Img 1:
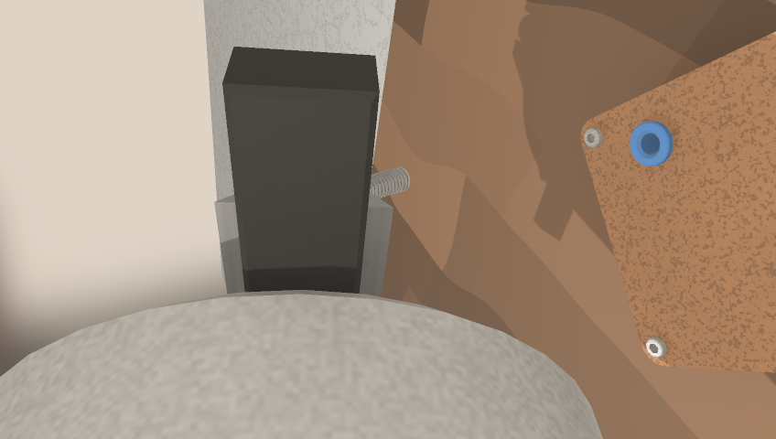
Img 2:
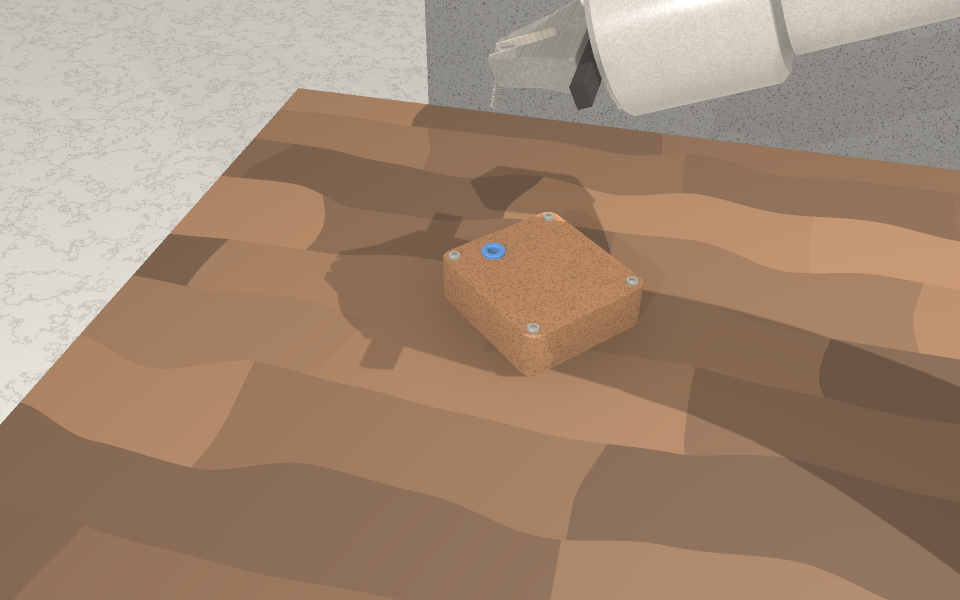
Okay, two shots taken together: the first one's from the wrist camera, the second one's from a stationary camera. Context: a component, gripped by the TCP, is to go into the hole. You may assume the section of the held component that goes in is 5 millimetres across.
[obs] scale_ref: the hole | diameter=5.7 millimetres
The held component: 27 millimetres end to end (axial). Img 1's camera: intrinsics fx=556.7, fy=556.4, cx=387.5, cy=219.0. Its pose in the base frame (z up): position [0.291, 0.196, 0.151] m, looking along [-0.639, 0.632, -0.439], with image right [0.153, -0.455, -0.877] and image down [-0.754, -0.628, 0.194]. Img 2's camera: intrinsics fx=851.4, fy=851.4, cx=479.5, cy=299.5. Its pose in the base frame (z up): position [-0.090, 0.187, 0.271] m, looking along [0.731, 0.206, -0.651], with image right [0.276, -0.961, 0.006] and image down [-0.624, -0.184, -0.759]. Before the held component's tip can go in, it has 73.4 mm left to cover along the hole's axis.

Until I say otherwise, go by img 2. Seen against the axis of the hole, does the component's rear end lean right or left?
Right

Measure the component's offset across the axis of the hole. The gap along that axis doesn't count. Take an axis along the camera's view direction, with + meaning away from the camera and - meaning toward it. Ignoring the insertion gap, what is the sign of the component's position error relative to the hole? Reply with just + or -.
+

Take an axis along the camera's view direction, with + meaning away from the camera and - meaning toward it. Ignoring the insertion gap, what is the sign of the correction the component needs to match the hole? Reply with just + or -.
-
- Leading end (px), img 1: (402, 178)
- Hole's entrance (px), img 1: (648, 144)
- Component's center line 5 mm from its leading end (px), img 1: (383, 184)
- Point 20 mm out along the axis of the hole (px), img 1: (592, 155)
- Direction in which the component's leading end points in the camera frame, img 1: [0.79, -0.26, 0.56]
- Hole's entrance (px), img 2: (493, 249)
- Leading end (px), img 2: (495, 106)
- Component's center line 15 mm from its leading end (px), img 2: (501, 74)
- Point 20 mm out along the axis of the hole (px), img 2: (494, 214)
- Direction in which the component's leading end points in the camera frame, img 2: [-0.17, 0.74, 0.65]
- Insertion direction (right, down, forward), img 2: [-0.01, 0.76, 0.65]
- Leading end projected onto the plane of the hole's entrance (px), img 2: (492, 245)
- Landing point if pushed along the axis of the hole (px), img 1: (649, 132)
